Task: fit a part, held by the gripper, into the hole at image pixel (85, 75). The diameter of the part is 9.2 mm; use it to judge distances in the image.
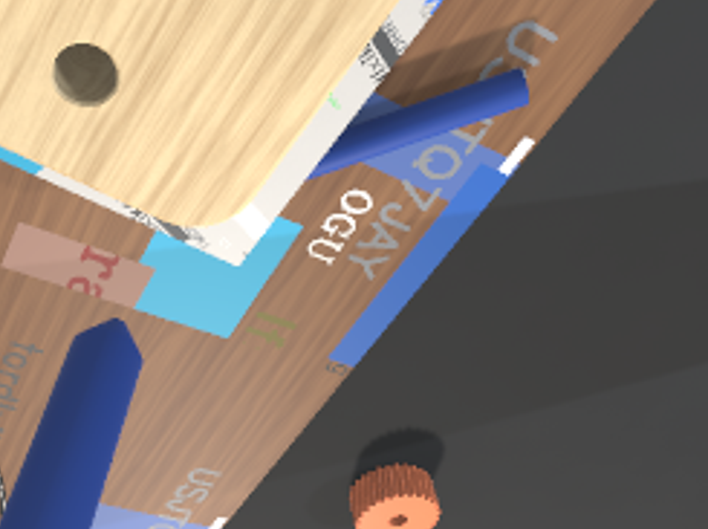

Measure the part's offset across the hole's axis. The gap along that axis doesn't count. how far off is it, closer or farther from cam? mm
farther, 12.9 mm
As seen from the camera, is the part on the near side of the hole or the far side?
far
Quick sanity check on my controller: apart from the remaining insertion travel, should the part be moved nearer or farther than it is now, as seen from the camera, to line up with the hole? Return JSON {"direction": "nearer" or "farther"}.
{"direction": "nearer"}
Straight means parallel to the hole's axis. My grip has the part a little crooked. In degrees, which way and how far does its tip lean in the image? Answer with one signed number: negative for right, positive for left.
-14°
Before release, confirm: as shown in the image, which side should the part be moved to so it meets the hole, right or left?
Left
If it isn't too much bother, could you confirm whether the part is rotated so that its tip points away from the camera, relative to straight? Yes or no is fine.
No
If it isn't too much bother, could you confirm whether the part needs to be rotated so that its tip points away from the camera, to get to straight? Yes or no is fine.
Yes
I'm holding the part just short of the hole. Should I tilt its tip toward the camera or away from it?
Away from the camera.
